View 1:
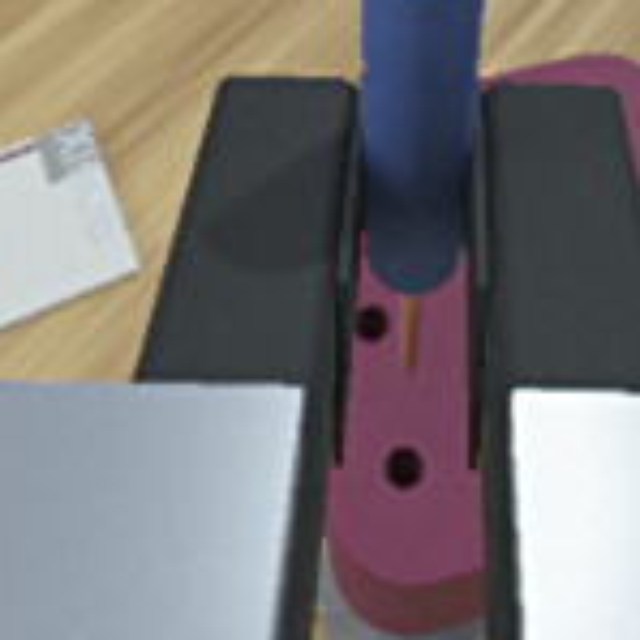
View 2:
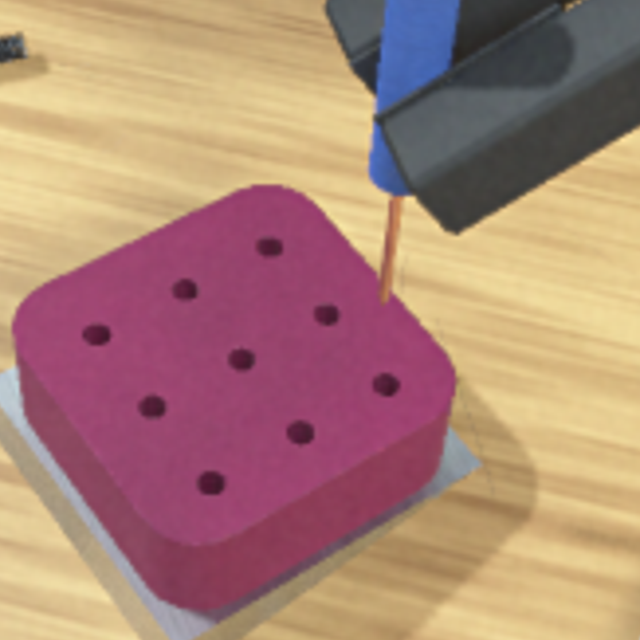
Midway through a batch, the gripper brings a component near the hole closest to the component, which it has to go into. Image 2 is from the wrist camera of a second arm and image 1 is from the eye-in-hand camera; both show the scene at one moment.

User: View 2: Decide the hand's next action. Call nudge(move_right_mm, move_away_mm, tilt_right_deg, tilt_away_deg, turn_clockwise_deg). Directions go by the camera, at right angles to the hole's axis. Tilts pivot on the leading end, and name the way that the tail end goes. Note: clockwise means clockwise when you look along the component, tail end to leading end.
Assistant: nudge(2.4, 1.1, 0, 0, 0)
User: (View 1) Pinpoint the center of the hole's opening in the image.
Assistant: (404, 467)
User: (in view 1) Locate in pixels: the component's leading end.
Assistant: (408, 373)
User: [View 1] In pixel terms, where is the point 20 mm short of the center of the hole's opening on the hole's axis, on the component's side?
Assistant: (406, 409)
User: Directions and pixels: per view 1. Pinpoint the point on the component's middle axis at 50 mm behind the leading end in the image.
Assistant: (416, 165)
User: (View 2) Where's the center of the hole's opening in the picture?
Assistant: (386, 384)
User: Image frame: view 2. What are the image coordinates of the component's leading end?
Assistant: (382, 305)
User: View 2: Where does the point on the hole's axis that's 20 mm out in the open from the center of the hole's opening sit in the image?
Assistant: (396, 315)
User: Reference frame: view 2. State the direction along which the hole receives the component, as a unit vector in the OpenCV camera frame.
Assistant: [-0.12, 0.58, 0.80]
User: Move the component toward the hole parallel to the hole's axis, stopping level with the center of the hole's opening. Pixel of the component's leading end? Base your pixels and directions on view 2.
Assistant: (371, 387)
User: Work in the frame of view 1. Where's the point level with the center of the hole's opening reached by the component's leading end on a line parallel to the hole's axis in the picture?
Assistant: (406, 444)
